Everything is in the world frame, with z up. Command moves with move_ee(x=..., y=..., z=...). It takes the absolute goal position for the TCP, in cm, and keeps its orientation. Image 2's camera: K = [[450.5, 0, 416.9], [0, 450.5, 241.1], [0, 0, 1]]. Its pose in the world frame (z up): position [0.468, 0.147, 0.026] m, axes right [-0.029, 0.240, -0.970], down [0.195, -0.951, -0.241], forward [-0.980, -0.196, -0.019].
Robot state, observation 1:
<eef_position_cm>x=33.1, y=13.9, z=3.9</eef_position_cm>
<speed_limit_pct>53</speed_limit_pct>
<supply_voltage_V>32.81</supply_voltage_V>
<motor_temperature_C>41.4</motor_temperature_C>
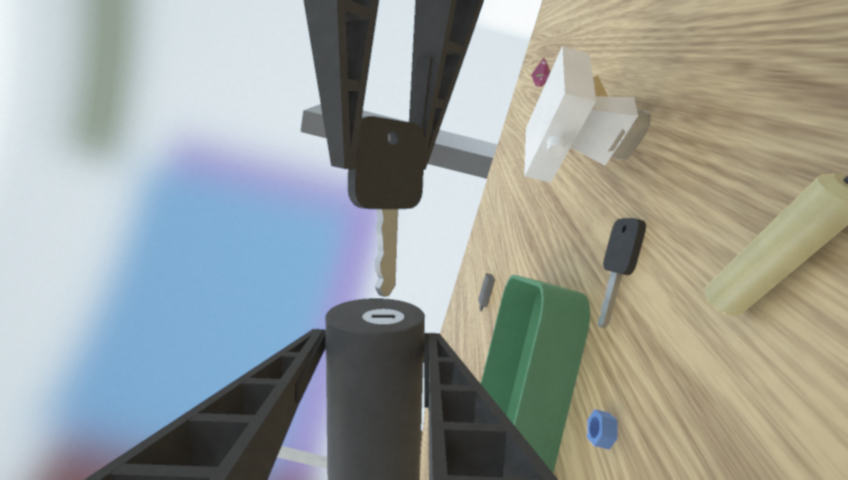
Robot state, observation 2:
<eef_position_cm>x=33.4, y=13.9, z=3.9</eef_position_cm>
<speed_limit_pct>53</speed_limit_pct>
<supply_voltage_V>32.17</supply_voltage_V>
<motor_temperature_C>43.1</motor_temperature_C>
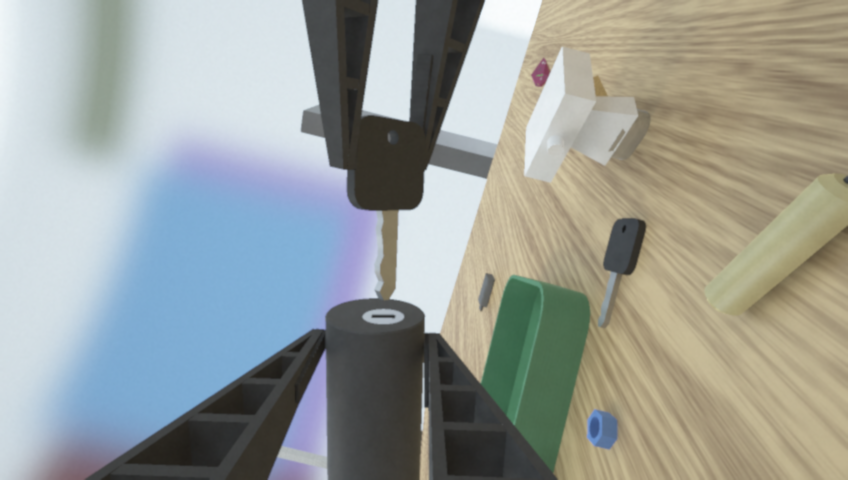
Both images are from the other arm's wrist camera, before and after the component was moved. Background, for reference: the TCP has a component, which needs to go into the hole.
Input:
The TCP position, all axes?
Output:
x=33.4, y=13.9, z=3.9
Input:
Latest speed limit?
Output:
53%
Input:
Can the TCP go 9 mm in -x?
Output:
move_ee(x=32.5, y=13.9, z=3.9)
